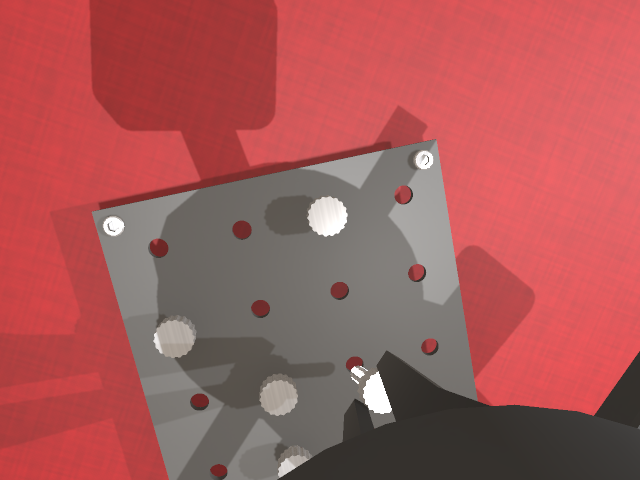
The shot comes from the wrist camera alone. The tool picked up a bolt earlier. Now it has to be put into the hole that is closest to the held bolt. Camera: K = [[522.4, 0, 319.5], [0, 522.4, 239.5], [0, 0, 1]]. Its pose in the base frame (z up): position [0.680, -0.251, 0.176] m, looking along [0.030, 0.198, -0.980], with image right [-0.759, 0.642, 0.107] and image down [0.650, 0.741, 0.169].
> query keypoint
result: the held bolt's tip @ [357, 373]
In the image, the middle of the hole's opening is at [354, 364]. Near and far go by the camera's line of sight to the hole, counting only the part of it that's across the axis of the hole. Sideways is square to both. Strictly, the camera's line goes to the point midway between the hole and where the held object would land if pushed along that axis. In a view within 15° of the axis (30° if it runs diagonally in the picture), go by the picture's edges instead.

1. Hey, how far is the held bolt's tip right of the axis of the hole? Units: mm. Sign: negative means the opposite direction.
-0.2
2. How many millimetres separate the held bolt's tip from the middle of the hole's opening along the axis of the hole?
7.6 mm
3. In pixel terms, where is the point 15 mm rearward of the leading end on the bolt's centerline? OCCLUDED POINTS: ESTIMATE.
[373, 384]
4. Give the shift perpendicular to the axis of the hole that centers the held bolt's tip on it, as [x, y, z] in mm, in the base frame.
[0.0, 0.6, 0.0]
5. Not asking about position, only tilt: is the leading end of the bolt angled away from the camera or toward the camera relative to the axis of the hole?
away
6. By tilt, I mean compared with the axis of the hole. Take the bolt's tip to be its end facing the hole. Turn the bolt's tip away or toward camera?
toward
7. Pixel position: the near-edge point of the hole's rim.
[351, 357]
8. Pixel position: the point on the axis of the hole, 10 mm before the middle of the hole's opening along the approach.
[360, 377]
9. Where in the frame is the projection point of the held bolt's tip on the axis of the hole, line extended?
[358, 374]
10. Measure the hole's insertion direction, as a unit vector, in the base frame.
[0.00, 0.00, -1.00]
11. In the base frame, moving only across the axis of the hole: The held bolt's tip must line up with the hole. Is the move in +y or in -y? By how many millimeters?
0.6 mm +y
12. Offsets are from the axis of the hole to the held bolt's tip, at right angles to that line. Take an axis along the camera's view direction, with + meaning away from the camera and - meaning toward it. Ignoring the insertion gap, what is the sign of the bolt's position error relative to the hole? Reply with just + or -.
-
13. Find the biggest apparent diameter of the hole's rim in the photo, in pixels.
18
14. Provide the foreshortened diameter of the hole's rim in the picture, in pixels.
17
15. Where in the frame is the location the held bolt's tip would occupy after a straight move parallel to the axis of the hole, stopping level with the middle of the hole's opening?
[353, 363]
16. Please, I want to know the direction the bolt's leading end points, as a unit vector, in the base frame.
[0.23, 0.05, -0.97]
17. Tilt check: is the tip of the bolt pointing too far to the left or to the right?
left
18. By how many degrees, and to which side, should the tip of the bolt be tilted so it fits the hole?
11° to the right
